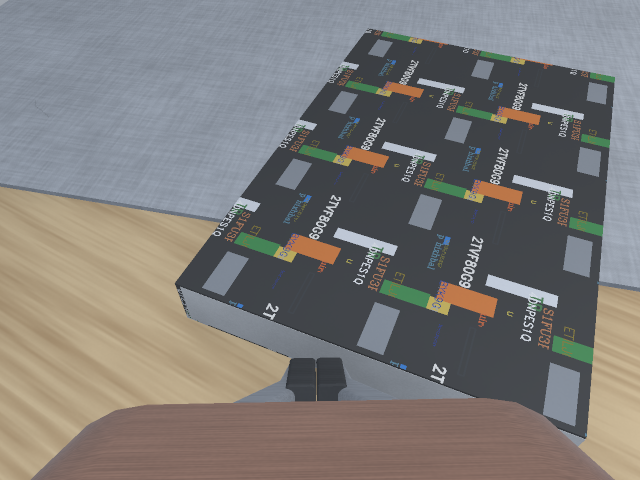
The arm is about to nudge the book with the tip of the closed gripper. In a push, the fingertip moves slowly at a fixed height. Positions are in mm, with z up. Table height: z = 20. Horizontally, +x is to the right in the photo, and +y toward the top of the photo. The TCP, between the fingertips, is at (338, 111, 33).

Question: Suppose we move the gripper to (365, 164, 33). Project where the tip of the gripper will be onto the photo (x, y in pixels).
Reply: (386, 267)

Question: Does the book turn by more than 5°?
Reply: No

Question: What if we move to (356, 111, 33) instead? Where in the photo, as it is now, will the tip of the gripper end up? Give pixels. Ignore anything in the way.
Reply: (369, 396)

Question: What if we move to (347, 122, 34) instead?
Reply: (340, 365)
